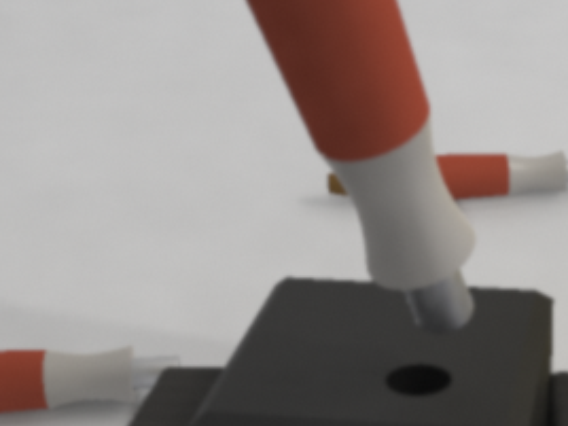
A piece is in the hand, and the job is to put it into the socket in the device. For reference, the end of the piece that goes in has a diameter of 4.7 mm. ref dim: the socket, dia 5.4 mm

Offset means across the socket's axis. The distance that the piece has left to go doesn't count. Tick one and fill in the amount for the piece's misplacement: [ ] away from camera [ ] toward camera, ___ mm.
Away from camera, 1 mm
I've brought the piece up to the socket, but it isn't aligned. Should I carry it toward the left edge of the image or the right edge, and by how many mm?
The left edge, 2 mm
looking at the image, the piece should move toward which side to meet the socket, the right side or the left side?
the left side
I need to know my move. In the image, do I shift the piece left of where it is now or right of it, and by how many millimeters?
Left of it, 2 mm
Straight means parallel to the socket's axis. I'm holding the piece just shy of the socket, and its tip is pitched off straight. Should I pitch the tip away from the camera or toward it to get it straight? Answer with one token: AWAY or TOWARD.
TOWARD
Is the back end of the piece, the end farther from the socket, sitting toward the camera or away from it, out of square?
Toward the camera
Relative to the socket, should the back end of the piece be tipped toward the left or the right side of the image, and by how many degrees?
Toward the right side, 16 degrees
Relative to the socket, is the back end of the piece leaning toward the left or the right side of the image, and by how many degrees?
Toward the left side, 16 degrees
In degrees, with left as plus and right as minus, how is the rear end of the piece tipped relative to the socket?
+16°
